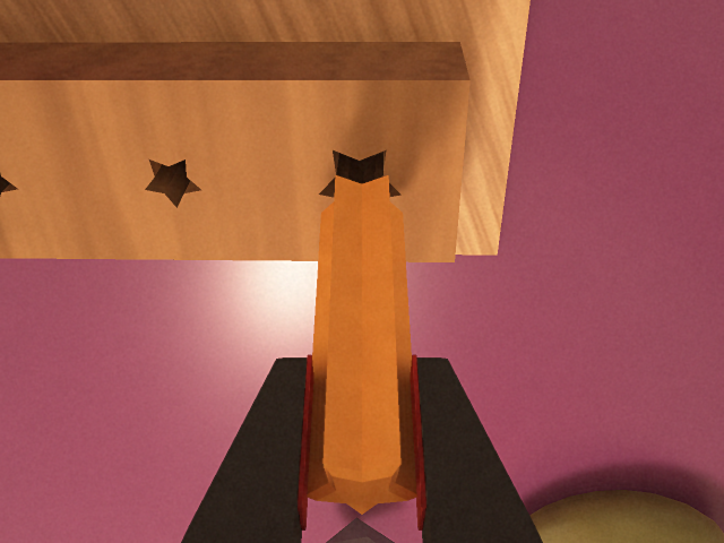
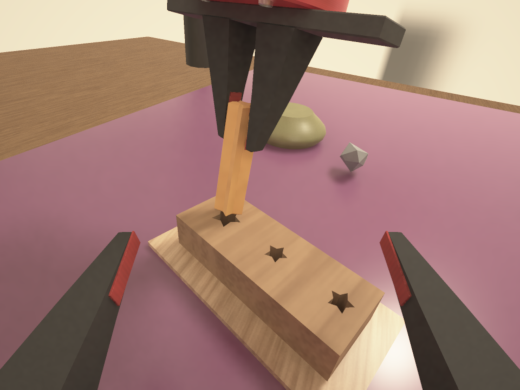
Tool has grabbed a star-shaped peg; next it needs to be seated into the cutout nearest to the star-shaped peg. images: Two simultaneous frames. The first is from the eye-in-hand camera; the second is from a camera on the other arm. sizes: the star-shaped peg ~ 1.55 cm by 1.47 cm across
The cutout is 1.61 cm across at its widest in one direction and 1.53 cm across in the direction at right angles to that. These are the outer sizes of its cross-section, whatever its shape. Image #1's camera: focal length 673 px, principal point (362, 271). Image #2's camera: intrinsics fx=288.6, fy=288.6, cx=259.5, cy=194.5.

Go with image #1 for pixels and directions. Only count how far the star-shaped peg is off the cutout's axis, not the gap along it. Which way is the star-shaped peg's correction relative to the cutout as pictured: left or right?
Left

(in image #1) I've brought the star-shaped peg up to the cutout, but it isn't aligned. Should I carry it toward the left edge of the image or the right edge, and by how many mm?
The left edge, 0.6 mm

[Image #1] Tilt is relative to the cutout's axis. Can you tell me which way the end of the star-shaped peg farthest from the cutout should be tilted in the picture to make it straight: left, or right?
Left

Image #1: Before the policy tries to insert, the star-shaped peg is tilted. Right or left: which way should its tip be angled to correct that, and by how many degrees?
Right, 3 degrees

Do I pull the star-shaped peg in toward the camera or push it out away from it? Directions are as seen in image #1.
Pull it in toward the camera, 1.6 mm.

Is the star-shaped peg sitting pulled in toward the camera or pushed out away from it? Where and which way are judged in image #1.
Pushed out away from the camera, 1.6 mm.

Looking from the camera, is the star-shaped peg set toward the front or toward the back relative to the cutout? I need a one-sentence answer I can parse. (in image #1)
It is set toward the back.

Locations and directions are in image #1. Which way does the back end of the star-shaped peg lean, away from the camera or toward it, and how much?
Away from the camera, 11 degrees.

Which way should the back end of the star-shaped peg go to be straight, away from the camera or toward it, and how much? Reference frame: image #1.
Toward the camera, 11 degrees.

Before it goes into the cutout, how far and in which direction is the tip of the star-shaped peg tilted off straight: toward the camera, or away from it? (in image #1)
11° toward the camera
